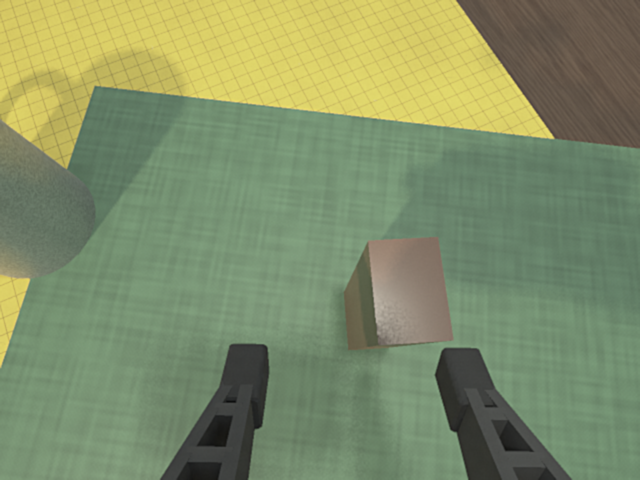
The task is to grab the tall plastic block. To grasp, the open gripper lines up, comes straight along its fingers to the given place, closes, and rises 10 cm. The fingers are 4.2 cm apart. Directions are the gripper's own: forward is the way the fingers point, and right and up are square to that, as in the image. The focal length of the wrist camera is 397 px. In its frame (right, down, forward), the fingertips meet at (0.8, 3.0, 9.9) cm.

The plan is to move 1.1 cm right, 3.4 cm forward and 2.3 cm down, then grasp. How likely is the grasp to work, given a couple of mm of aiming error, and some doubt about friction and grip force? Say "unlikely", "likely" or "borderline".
borderline

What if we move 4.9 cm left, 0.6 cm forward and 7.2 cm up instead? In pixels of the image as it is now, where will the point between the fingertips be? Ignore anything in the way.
(74, 26)

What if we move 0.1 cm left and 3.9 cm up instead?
(361, 225)
